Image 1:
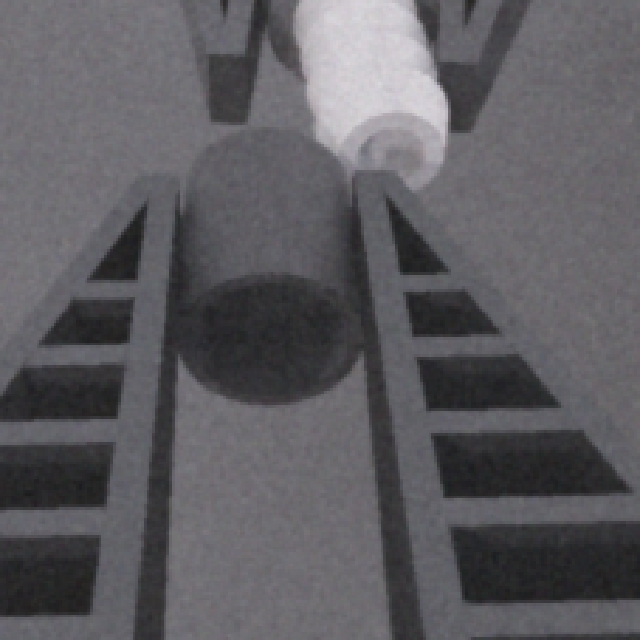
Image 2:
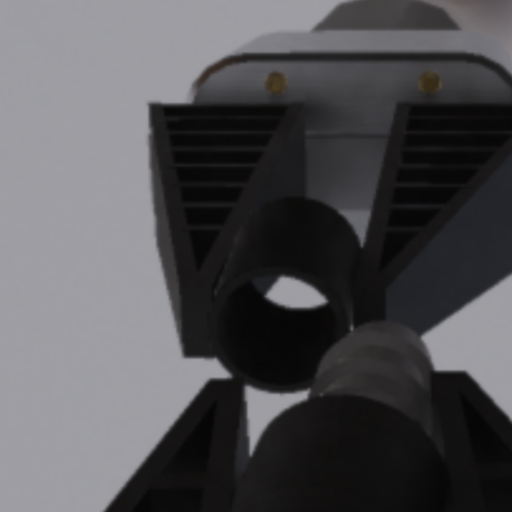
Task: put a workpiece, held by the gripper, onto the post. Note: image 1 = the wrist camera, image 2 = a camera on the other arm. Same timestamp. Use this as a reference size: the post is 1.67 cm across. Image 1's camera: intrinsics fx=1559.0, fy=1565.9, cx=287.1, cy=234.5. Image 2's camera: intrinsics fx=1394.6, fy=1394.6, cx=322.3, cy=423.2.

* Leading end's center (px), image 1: (266, 193)
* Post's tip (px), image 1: (390, 156)
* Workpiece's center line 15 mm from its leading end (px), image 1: (268, 278)
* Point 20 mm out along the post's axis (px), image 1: (419, 267)
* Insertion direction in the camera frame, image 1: [-0.11, -0.65, 0.75]
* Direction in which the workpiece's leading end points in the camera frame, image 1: [-0.03, -0.66, 0.75]
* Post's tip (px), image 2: (385, 363)
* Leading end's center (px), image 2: (277, 331)
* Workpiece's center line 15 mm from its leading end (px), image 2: (290, 286)
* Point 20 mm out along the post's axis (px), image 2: (404, 301)
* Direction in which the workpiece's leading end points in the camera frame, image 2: [-0.10, 0.51, -0.85]
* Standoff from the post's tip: 1.0 mm
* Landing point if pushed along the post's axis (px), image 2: (276, 335)
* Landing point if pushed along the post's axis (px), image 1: (265, 188)
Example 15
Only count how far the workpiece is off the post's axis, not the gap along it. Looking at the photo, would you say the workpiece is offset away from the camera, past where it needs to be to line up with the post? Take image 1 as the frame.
Yes
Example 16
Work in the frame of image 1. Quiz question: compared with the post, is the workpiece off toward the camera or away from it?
Away from it
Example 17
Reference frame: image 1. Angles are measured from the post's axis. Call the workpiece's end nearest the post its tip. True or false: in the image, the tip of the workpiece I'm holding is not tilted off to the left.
True
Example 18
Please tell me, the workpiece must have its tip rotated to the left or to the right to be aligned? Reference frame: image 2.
To the left.
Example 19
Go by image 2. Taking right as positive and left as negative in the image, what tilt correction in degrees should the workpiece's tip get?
-5°
